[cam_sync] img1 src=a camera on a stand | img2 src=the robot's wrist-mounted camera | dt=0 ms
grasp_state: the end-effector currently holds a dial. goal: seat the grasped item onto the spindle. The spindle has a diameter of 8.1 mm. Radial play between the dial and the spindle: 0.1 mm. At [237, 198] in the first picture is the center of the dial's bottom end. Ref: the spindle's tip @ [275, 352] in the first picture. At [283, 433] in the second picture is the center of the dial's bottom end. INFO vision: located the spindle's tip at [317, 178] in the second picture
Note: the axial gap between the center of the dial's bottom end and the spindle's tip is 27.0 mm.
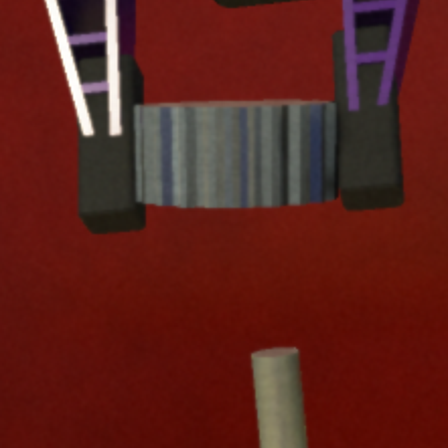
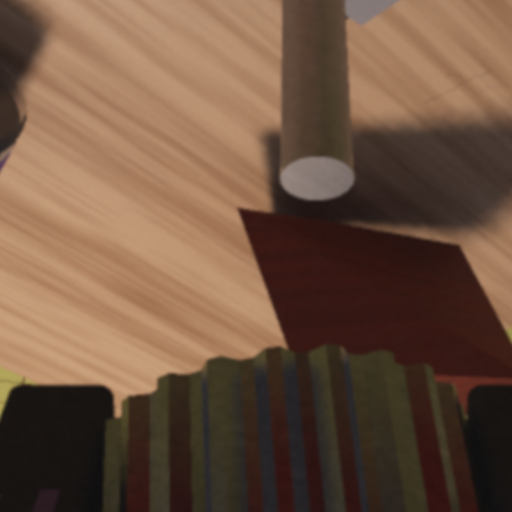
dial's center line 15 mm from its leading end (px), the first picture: [236, 107]
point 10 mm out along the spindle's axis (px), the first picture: [269, 295]
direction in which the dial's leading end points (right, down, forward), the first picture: [0.02, 0.97, 0.23]
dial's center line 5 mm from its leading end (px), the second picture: [288, 488]
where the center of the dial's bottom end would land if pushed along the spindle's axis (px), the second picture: [285, 190]
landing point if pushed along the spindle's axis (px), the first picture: [253, 356]

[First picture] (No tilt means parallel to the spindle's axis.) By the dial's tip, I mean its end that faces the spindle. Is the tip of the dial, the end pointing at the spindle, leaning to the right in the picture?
No

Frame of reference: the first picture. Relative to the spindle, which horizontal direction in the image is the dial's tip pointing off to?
Left

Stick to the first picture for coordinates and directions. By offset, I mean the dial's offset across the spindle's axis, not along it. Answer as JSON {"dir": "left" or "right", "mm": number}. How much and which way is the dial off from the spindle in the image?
{"dir": "left", "mm": 3.8}

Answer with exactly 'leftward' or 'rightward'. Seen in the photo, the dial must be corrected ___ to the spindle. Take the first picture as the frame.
rightward

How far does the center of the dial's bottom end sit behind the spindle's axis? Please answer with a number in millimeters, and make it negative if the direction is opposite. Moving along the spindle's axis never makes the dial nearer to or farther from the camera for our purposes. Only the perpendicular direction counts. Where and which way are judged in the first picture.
-1.6

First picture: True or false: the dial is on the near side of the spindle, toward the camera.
True
